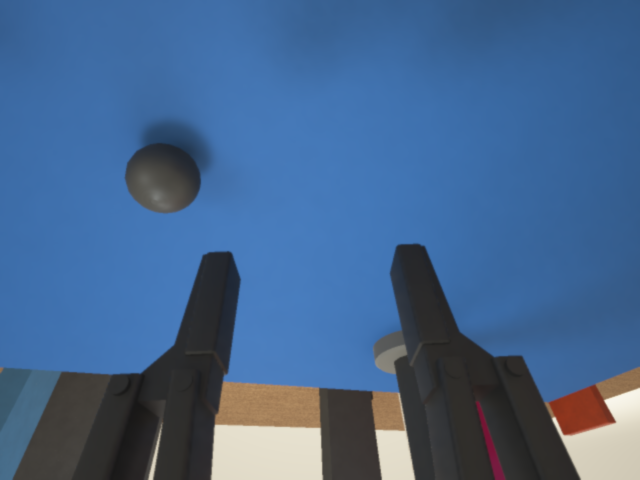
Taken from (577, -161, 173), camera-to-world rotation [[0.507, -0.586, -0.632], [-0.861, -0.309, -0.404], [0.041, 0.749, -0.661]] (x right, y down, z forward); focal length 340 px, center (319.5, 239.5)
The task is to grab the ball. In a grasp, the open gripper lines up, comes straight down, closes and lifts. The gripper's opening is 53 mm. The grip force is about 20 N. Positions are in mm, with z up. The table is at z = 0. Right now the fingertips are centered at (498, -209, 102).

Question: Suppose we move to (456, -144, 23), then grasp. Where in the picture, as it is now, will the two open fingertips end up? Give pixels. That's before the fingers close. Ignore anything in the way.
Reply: (100, 147) and (208, 143)

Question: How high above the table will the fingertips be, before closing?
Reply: 23 mm

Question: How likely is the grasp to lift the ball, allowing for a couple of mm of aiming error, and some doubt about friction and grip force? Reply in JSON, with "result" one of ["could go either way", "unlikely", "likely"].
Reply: {"result": "unlikely"}

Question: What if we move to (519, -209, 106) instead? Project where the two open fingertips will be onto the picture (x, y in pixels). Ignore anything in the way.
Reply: (260, 236) and (439, 229)

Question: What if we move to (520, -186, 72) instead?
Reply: (205, 138) and (365, 133)
